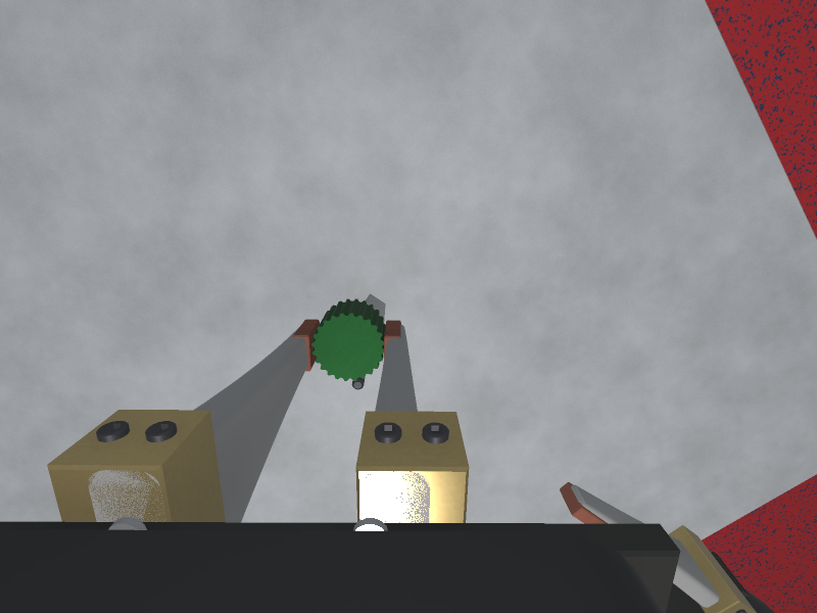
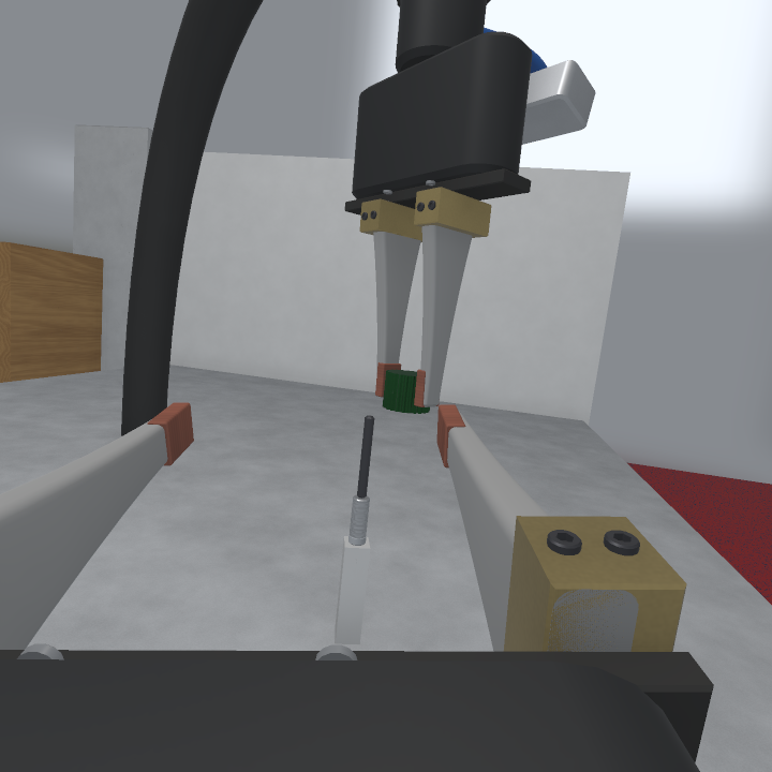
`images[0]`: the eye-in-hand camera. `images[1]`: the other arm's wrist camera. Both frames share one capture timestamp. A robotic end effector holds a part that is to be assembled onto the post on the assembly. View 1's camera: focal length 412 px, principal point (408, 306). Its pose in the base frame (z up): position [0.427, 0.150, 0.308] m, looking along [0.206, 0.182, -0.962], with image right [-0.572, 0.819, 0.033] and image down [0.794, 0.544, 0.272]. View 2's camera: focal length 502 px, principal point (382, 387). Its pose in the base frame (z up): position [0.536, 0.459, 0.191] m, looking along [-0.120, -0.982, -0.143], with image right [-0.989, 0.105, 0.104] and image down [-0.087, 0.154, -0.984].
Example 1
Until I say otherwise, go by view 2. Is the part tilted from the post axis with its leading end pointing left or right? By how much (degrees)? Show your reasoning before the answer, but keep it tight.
Leading end at (405, 408)
20 mm back along its center line: (409, 375)
If it were straight, that would be at (409, 375)
The difference has a component of 0.0 px right
At about 1.7 px/mm, that's 0.0 / 1.7 = 0.0 mm
Its tail end leans asin(0.0 / 20) = 0° that way
Final answer: 0 deg

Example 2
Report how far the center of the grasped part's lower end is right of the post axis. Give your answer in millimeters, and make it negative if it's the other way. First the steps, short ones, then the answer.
Leading end at (405, 408), post at (369, 416)
Gap along the axis ≈ 2.8 mm
Pushed straight on, it lands at (405, 413)
Its miss has a component of 34.9 px right
Scale that way ≈ 1.74 px/mm
Offset = 34.9 / 1.74 = 20.1 mm
Final answer: 20.1

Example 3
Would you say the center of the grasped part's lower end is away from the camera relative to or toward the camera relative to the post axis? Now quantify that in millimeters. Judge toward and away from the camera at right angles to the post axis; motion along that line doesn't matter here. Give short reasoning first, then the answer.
View 2: leading end at (405, 408), post at (369, 416)
View 1: leading end at (353, 329), post at (357, 385)
Let g be the gap along the axis, d the offset away from view 2's camera, and s the offset to the right in view 2
s ≈ 20.1 mm
In view 2 it looks 6.5 mm out along the axis: 0.98 g + 0.2 d - 0.01 s = 6.5
In view 1 it looks -6.1 mm across the axis (right is positive): -0.85 d + 0.52 s = -6.1
Solving: g = 2.9 mm, d = 19.5 mm
Final answer: away, 19.5 mm
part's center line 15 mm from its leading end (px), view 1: (350, 342)
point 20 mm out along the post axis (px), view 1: (353, 407)
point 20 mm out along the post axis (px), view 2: (373, 380)
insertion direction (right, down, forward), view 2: [-0.10, 0.98, 0.14]
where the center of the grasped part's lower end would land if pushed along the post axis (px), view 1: (354, 327)

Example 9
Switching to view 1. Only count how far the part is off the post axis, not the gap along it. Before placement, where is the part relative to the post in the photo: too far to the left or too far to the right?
It's too far to the left.

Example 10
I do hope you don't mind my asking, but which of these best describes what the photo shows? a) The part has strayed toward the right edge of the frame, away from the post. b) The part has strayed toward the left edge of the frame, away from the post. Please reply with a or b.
b
